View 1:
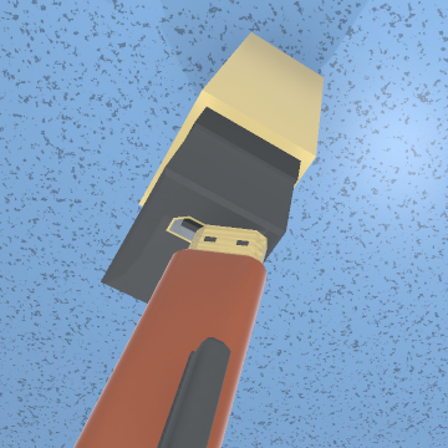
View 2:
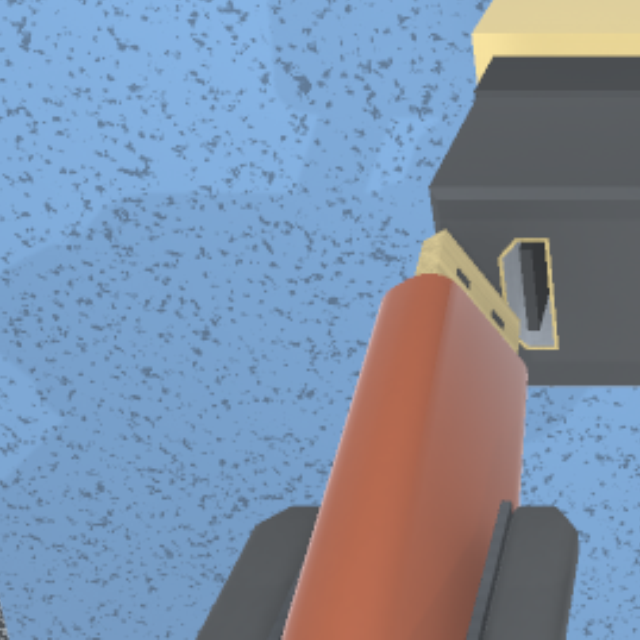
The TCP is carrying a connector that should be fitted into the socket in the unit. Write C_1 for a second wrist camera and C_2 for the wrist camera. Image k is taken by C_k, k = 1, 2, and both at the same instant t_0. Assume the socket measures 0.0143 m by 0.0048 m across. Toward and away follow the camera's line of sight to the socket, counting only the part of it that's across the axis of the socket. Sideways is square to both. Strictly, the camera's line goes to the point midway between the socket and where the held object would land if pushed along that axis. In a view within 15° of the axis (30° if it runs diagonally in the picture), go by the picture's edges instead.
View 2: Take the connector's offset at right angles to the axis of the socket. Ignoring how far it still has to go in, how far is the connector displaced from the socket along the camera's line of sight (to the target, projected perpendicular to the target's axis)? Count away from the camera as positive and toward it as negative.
-1.6 mm

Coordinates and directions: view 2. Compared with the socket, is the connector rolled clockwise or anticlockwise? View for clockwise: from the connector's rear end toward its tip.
anticlockwise

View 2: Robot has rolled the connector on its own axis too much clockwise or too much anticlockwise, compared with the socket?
anticlockwise

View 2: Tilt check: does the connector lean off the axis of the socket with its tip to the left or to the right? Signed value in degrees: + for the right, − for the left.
-7

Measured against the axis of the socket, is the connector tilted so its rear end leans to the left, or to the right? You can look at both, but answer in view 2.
right

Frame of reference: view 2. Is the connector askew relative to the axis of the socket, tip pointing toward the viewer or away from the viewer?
away
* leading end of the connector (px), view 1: (232, 235)
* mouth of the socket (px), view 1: (205, 237)
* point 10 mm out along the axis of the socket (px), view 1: (192, 267)
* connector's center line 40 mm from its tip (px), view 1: (154, 437)
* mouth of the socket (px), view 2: (528, 295)
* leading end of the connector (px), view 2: (466, 284)
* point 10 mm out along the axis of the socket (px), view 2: (510, 356)
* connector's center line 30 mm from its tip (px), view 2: (426, 514)
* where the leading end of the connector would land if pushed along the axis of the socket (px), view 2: (473, 266)
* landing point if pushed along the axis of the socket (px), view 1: (235, 226)
